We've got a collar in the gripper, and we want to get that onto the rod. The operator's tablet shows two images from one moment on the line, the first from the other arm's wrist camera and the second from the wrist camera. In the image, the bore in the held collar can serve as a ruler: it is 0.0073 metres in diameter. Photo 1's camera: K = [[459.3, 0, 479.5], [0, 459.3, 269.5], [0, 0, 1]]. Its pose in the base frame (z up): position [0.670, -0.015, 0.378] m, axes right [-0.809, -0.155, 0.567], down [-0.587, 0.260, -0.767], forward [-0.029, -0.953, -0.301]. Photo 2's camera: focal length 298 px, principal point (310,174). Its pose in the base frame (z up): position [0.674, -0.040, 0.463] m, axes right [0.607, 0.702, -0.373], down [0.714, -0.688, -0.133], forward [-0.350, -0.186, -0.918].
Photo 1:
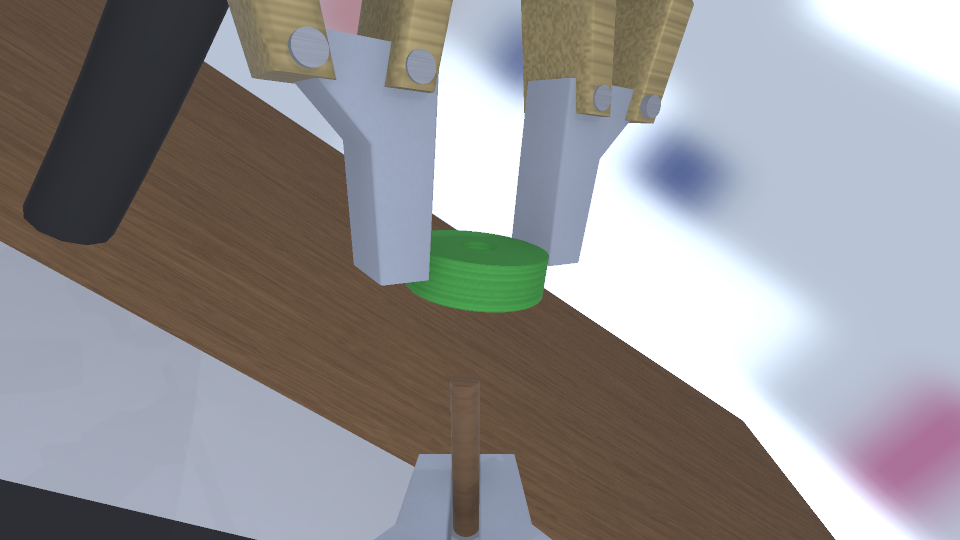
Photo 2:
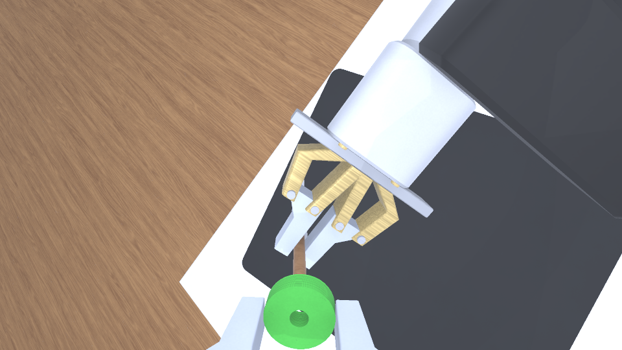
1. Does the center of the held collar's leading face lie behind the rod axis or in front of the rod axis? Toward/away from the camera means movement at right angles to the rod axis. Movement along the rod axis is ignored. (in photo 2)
In front

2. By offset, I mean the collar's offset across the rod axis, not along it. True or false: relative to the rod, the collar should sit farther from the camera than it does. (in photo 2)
True

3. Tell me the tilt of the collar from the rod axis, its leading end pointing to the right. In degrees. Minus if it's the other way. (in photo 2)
5

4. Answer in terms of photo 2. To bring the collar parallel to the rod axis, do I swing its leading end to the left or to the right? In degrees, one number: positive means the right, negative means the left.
-5

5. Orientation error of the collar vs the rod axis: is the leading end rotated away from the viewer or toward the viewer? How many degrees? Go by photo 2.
Away, 5°

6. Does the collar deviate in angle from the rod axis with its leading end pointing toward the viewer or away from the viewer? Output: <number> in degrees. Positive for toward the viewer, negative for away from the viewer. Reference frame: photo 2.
-5
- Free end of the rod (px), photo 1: (464,379)
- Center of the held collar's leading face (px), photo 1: (474,287)
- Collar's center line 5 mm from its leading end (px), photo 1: (477,263)
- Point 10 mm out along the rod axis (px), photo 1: (464,337)
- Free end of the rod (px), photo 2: (299,277)
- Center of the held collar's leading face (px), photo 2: (300,303)
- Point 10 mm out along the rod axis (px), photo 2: (299,291)
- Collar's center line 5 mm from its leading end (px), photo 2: (299,312)
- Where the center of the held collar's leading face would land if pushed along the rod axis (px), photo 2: (300,270)
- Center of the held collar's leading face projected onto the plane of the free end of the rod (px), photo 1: (474,388)
